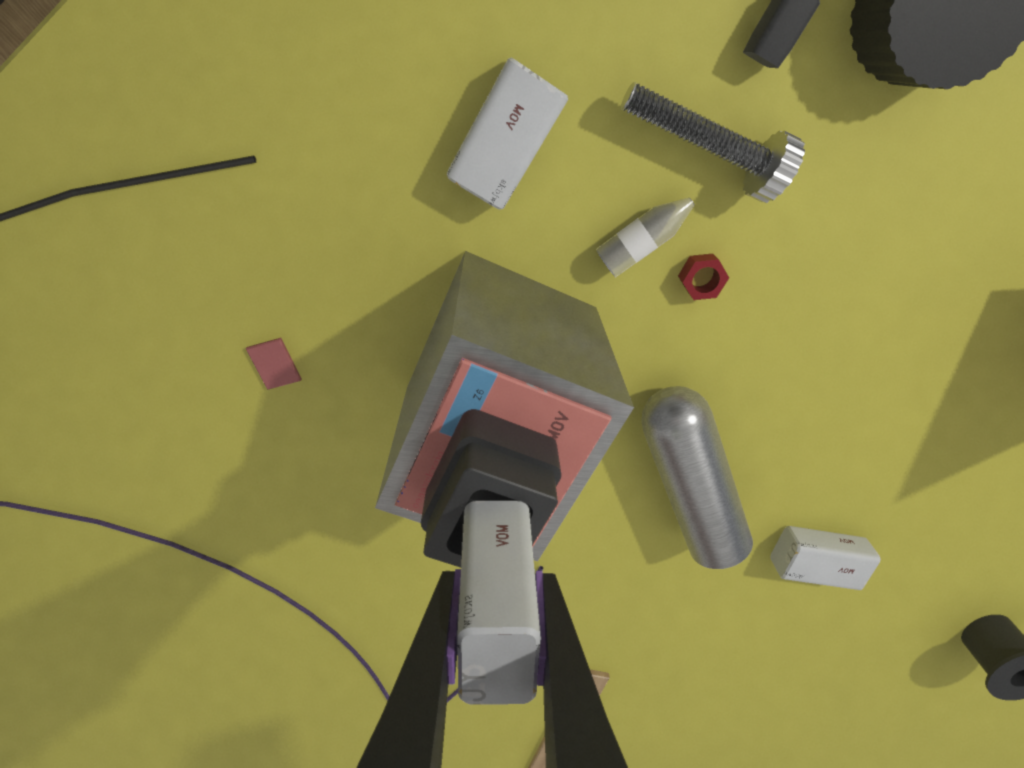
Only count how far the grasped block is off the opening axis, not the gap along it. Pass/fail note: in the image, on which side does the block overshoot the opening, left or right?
Right
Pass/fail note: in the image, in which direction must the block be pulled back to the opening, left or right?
Left
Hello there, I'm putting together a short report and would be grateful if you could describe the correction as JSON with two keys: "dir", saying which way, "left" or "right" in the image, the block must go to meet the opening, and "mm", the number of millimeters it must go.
{"dir": "left", "mm": 2.0}
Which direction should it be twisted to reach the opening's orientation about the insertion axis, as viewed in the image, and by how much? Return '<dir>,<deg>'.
clockwise,23
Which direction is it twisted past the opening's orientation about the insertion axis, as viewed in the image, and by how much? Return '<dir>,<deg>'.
counterclockwise,23
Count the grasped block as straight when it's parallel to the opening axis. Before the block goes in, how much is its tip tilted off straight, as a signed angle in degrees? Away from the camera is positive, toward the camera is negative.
+2°
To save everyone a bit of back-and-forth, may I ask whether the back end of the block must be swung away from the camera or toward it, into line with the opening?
Away
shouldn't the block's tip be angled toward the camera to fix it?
yes
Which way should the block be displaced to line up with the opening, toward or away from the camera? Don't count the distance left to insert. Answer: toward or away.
toward
